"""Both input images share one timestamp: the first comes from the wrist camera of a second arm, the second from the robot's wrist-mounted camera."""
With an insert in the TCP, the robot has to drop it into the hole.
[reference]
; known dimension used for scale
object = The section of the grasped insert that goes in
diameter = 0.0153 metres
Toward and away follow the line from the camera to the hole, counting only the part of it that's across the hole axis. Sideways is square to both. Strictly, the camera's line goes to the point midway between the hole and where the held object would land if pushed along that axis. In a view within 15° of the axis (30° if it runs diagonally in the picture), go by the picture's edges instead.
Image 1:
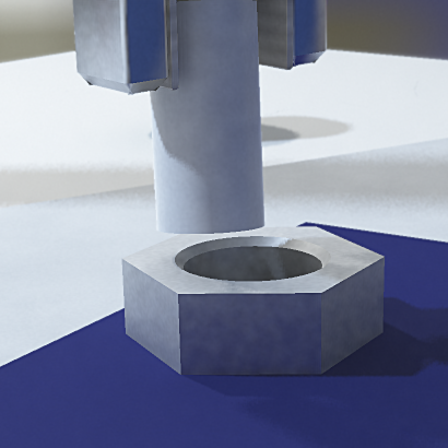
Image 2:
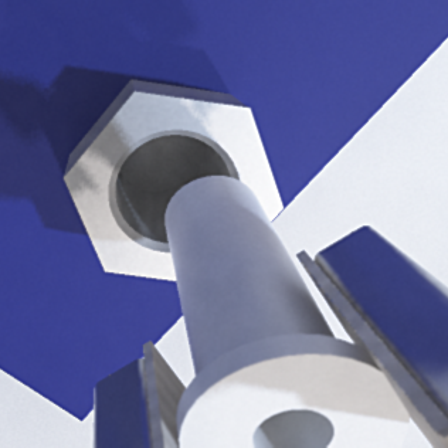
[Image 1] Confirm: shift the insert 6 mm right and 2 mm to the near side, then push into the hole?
Not yet. Swing the insert's rear end 9 degrees to the near side, pivoting on its tip. Then make that move, and push it straight in.

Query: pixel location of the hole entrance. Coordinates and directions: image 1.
[252, 257]

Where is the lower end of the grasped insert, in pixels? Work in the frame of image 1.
[210, 227]

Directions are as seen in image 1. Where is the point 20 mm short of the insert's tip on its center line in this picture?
[204, 83]

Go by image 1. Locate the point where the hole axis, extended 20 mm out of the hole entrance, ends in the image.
[250, 116]

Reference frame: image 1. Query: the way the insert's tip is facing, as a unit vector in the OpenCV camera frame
[0.04, 0.98, 0.20]

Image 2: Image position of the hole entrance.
[174, 193]

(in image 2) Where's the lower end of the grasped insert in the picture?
[212, 217]

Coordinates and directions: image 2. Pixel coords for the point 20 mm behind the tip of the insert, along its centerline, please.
[250, 319]

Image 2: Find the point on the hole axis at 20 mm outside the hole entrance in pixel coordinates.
[197, 260]

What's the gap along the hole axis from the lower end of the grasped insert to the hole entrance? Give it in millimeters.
4 mm

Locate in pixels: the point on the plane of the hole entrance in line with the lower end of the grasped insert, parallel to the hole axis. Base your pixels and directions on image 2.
[207, 206]

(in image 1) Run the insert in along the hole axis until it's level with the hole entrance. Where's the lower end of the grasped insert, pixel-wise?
[211, 254]
